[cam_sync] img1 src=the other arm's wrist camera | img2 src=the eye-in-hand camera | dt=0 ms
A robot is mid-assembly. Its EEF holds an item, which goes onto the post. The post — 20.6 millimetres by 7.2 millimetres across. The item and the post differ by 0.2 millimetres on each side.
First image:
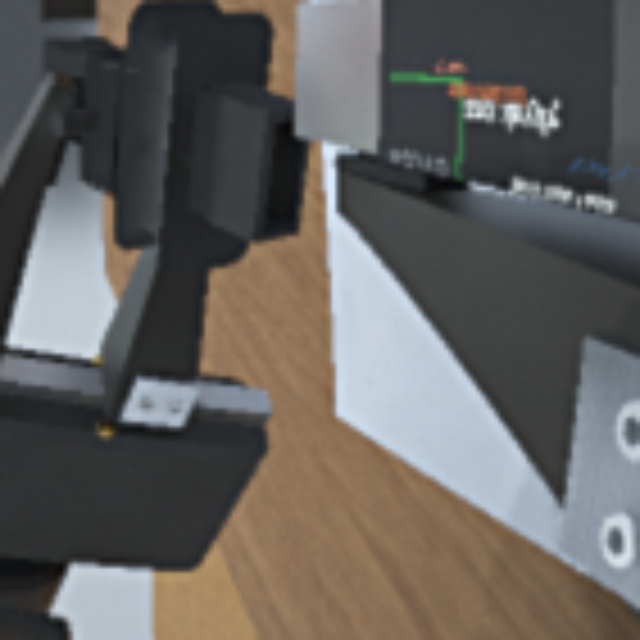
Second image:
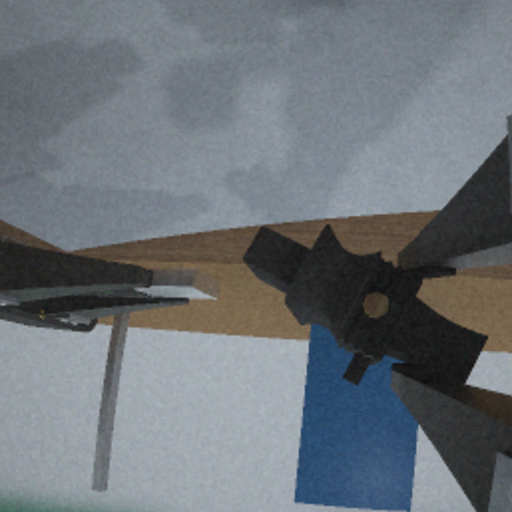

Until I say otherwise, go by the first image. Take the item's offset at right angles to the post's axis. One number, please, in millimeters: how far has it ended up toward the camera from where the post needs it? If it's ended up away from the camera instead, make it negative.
-9.7 mm

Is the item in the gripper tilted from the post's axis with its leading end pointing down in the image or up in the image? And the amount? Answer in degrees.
down, 6.3 deg

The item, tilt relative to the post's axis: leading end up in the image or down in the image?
down

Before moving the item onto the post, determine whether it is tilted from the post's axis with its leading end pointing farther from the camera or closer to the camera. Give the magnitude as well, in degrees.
farther, 25.6 deg

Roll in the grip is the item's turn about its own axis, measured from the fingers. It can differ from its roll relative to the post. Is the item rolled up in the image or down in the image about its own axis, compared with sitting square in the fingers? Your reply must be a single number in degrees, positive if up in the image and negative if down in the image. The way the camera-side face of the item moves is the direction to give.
-10.6

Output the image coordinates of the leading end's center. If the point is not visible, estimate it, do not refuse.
[284, 175]

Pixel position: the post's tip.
[317, 70]

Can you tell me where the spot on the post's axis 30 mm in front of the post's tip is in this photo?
[256, 66]

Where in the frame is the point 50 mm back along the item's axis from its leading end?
[130, 109]

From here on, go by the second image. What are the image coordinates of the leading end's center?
[260, 253]

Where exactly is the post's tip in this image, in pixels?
[207, 284]

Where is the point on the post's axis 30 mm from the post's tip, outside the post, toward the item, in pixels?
[279, 286]

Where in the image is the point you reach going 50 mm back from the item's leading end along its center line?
[398, 327]

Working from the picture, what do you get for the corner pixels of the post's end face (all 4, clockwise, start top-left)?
[195, 268], [220, 282], [217, 299], [192, 287]

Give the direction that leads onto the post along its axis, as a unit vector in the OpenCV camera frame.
[-0.95, -0.05, 0.32]

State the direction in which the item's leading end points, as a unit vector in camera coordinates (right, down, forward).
[-0.86, -0.47, 0.18]

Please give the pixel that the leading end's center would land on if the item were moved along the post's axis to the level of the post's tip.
[182, 254]

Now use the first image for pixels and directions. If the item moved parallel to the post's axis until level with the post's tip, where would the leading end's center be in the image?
[349, 197]

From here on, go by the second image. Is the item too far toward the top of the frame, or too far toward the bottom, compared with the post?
Too far toward the top

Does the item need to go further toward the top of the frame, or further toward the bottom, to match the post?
Further toward the bottom
